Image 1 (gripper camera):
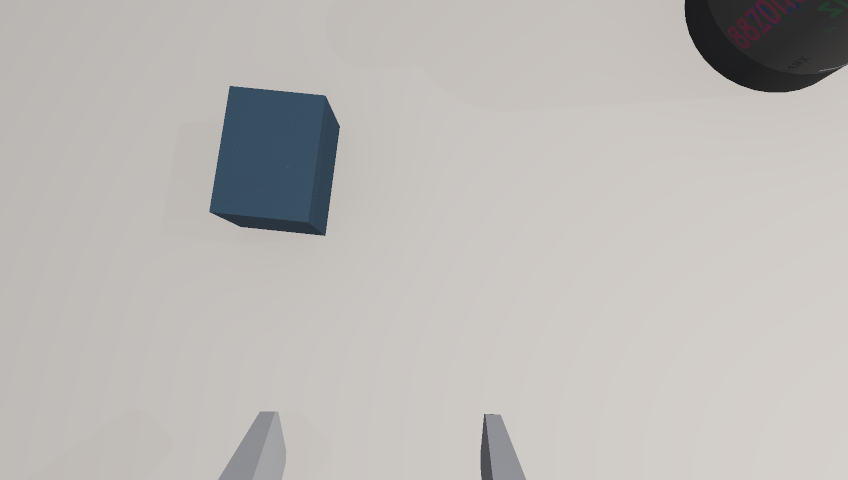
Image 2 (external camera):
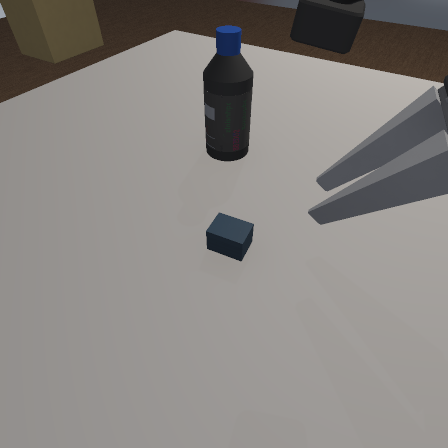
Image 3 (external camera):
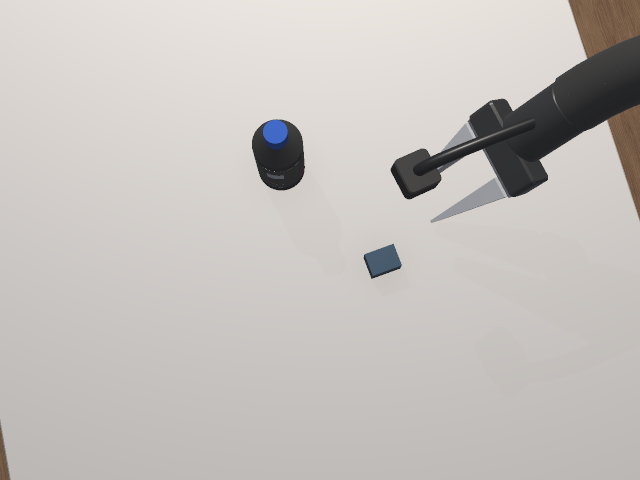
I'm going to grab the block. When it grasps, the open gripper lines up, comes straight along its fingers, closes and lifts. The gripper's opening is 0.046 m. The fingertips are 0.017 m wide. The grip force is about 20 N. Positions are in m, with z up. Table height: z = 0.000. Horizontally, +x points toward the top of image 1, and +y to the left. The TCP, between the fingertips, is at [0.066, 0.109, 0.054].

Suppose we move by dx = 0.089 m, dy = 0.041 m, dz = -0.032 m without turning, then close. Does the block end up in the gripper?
Yes

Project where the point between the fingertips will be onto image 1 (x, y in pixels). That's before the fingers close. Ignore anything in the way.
[261, 112]

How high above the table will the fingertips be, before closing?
0.021 m
